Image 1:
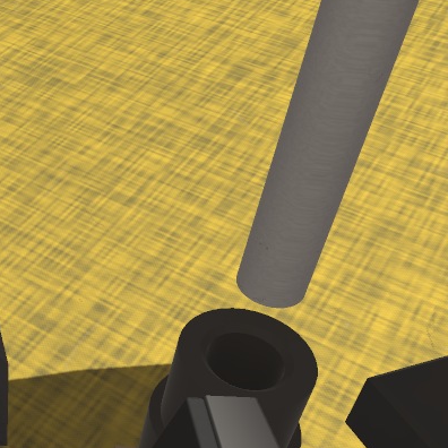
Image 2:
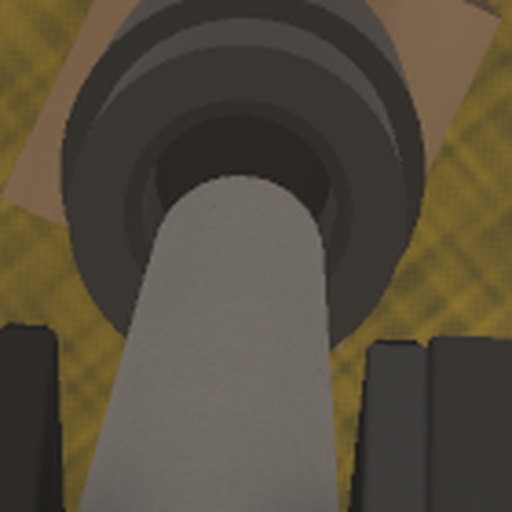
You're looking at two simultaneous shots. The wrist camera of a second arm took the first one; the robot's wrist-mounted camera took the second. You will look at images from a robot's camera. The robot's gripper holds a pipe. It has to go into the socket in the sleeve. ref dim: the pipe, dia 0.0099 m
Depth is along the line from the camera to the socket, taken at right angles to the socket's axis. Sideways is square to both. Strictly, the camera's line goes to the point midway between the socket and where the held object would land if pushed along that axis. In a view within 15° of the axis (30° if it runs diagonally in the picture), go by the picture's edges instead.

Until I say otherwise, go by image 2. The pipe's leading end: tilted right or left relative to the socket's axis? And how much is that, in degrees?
0°
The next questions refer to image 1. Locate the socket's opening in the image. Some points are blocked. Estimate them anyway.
x=246, y=356
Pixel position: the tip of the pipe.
x=270, y=284
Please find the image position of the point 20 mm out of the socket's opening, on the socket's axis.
x=278, y=267
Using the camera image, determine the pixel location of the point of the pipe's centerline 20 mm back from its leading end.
x=306, y=179
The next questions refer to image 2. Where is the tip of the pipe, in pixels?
x=238, y=260
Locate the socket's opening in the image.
x=238, y=212
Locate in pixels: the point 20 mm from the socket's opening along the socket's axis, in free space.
x=230, y=272
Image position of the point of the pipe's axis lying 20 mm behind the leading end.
x=230, y=332
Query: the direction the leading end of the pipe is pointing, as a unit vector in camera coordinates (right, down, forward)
[-0.11, -0.06, 0.99]
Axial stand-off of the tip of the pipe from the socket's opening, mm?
16 mm
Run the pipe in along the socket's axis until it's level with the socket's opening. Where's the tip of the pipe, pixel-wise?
x=244, y=213
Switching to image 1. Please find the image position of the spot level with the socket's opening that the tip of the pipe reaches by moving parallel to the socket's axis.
x=245, y=354
